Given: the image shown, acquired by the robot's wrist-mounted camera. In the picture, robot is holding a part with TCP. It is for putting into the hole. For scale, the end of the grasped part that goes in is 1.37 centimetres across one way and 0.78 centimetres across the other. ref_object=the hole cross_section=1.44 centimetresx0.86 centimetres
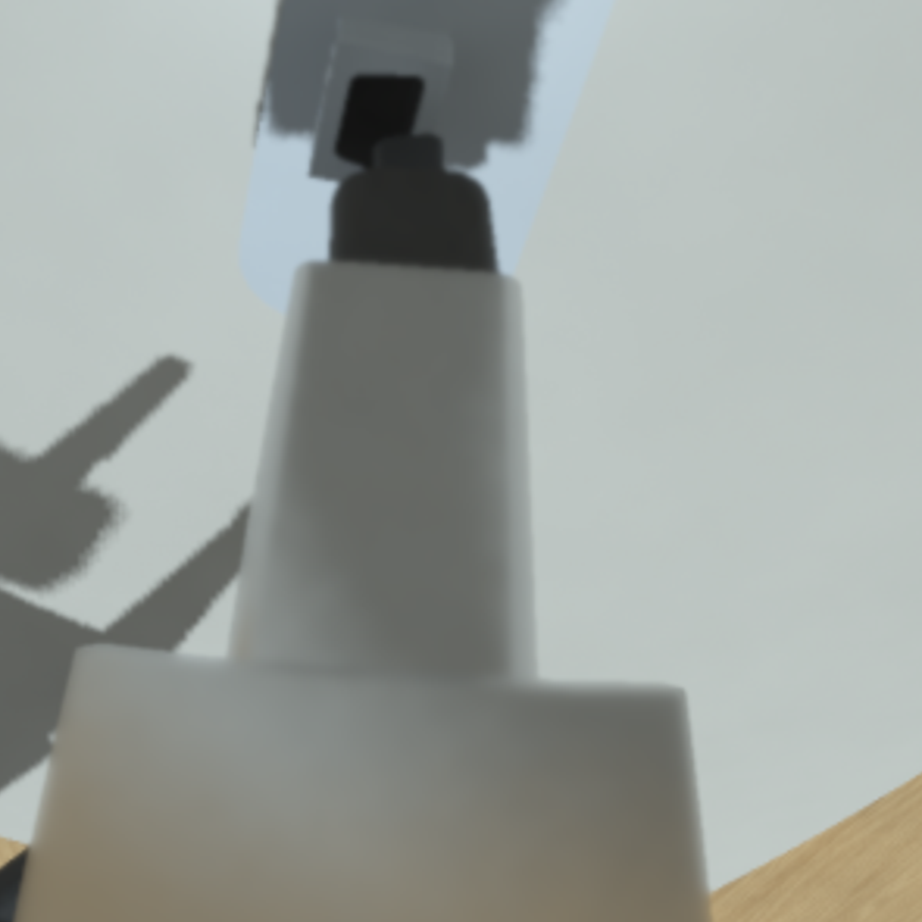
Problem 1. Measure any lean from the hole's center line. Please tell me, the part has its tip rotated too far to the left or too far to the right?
Too far to the left.

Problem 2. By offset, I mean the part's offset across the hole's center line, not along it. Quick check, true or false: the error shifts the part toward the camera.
False

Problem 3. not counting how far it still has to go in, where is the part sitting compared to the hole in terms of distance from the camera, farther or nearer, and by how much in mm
farther, 6.0 mm

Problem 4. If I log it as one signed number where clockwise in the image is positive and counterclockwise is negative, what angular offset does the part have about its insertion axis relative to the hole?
-10°

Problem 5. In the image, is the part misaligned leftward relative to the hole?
No

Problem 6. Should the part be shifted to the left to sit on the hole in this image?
Yes
